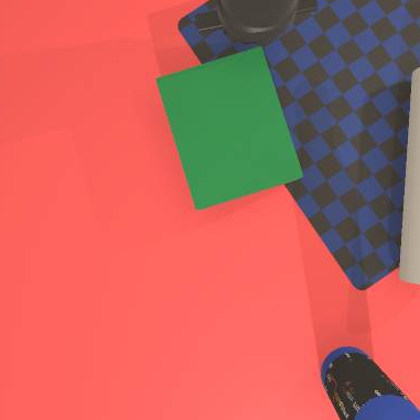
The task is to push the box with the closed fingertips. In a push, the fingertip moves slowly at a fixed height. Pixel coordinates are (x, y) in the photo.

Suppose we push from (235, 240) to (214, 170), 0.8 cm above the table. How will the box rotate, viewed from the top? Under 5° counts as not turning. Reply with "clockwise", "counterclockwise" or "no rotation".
clockwise
